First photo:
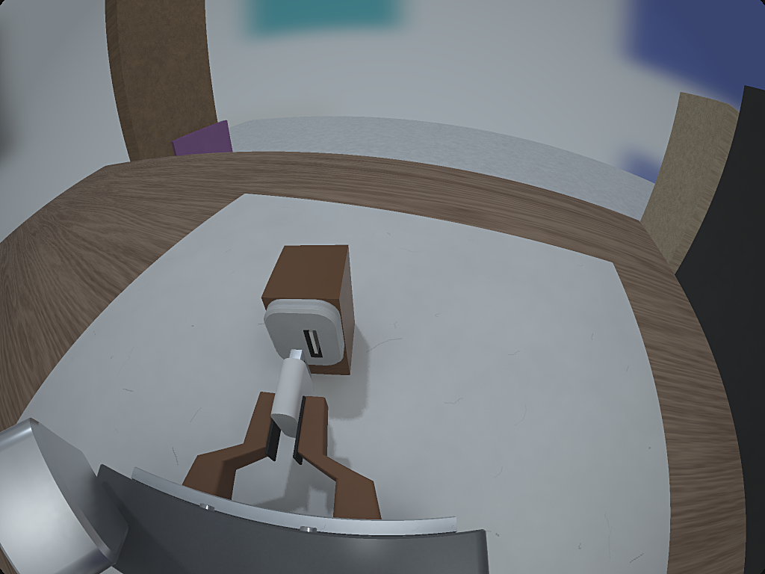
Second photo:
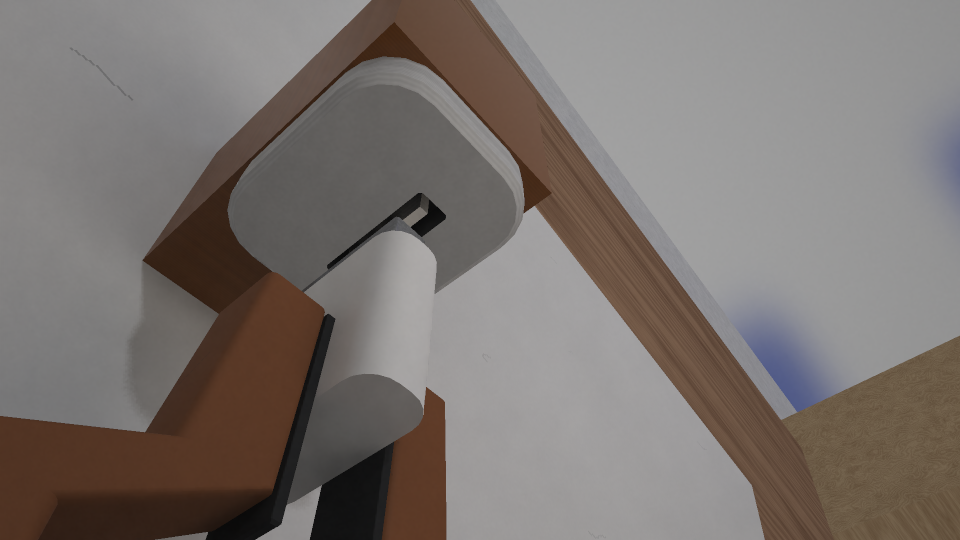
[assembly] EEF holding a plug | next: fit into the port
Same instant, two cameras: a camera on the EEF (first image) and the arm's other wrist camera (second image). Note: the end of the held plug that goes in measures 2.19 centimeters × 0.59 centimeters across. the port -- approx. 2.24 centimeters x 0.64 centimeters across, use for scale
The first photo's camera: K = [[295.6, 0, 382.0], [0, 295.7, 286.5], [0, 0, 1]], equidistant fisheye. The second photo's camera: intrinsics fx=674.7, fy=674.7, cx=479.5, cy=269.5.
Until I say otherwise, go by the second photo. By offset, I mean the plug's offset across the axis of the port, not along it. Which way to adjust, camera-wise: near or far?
Far.
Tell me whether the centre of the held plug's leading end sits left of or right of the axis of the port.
left
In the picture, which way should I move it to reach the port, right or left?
right
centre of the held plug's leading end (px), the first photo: (301, 362)
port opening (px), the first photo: (313, 344)
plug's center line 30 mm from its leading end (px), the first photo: (290, 421)
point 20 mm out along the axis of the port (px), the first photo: (306, 379)
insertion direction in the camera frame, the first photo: [0.01, -0.67, 0.75]
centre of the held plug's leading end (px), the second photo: (359, 268)
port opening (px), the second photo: (384, 242)
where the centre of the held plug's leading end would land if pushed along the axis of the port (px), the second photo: (369, 226)
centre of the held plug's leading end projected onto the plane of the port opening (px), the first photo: (305, 343)
